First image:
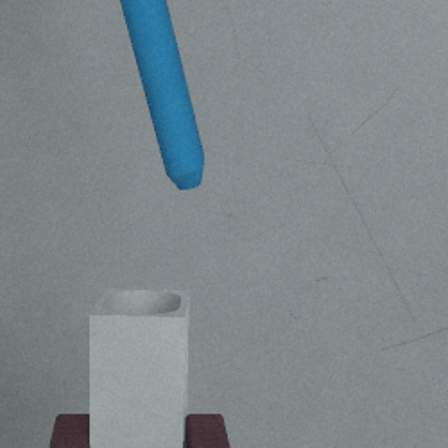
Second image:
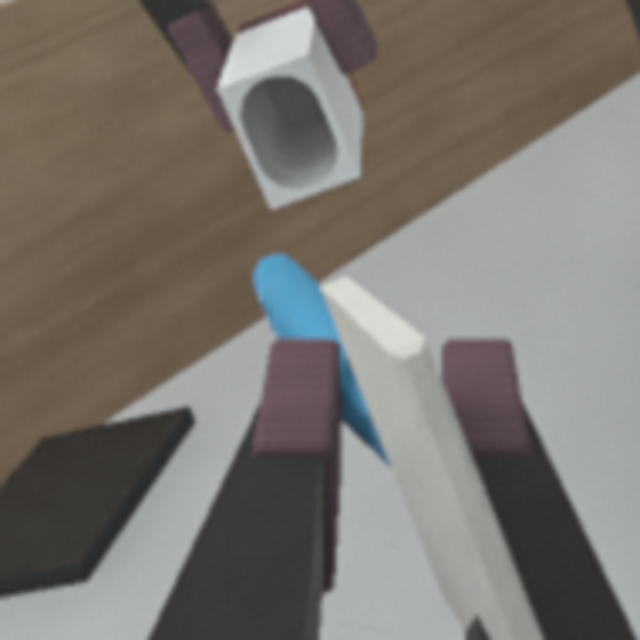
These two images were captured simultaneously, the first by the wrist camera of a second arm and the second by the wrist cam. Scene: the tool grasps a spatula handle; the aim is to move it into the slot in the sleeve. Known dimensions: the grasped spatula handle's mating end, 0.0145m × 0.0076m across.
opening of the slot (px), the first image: [142, 301]
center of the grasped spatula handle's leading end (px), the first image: [190, 182]
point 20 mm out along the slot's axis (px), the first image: [143, 192]
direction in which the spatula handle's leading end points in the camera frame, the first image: [0.26, 0.89, 0.38]
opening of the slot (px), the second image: [289, 133]
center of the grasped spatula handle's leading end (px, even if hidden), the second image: [282, 295]
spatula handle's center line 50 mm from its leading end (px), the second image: [318, 340]
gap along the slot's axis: 20 mm
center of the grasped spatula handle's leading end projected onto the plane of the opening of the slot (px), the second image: [290, 246]
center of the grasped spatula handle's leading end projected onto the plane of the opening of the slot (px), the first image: [188, 283]

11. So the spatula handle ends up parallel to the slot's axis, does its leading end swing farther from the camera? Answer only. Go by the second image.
no

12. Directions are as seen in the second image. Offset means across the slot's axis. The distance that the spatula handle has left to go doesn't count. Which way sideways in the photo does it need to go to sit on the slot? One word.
left

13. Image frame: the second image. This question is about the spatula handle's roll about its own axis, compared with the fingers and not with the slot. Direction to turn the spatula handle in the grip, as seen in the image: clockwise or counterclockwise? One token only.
clockwise

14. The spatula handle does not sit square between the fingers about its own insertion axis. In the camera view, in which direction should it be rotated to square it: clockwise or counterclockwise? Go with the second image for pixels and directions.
Clockwise

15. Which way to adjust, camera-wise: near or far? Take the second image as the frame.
Near.

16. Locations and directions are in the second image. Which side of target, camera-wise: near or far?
Far.

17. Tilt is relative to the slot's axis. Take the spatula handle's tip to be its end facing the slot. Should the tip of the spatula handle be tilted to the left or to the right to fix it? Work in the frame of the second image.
The tip should be tilted to the right.

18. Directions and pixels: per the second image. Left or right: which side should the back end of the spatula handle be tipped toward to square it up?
Left
